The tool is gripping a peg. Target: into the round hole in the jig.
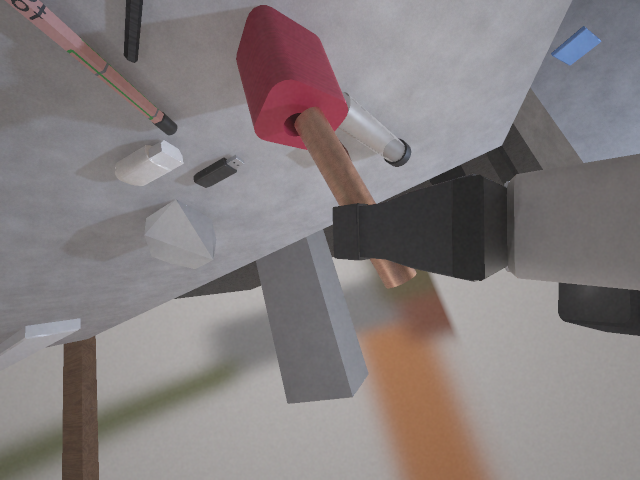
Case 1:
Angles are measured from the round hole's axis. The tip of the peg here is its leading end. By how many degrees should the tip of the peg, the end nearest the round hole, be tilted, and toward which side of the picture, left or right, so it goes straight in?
11° to the right
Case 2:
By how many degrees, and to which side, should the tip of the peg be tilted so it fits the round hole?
11° to the right
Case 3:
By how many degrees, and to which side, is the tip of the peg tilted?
11° to the left
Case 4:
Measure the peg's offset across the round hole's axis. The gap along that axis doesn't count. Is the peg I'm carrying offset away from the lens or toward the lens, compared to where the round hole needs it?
It's offset toward the lens.
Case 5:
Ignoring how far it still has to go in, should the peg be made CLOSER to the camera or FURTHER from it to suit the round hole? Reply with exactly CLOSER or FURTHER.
FURTHER
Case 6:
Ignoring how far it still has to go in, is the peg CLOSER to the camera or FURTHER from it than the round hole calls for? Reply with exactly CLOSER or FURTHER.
CLOSER
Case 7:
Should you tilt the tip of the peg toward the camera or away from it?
away
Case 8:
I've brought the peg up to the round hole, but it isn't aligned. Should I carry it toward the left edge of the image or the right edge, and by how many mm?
The left edge, 6.7 mm
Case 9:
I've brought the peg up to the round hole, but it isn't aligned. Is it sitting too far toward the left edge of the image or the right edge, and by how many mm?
The right edge, 6.7 mm
